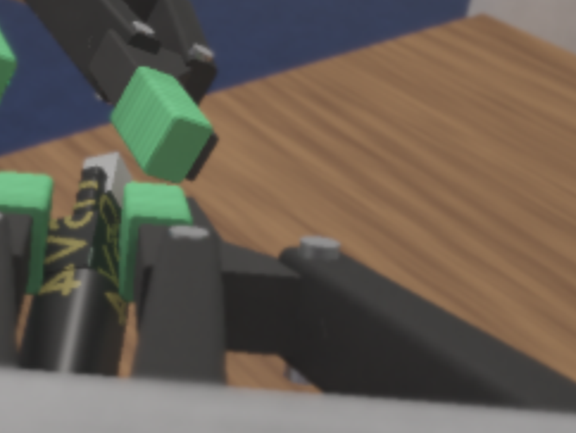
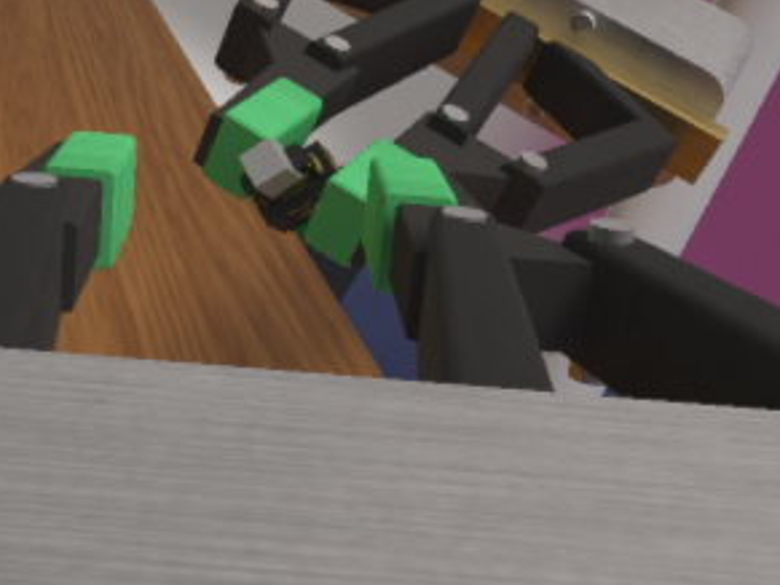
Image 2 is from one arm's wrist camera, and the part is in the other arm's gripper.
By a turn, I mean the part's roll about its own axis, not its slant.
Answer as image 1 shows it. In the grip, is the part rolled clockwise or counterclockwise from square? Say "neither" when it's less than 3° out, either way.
counterclockwise
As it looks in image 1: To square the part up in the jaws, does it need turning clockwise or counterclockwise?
clockwise
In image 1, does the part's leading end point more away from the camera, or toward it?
away
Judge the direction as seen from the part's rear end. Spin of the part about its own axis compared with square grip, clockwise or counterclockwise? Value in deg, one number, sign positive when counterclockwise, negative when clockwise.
+27
